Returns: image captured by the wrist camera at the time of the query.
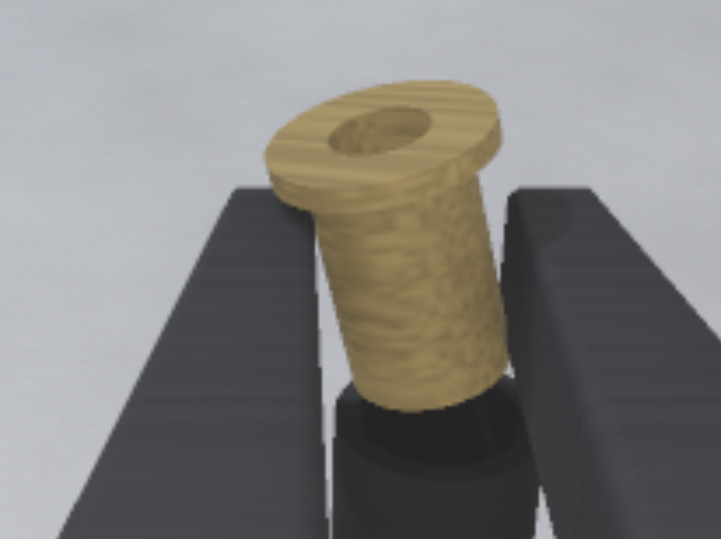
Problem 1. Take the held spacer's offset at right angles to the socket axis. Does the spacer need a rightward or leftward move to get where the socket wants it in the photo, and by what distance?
Rightward, 1.0 mm

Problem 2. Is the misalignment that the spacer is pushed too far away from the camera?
Yes

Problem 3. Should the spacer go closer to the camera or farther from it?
Closer

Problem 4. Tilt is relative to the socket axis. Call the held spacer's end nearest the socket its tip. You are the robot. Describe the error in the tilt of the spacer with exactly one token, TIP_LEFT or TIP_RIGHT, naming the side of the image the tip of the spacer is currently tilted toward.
TIP_RIGHT

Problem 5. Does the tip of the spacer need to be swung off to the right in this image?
No.
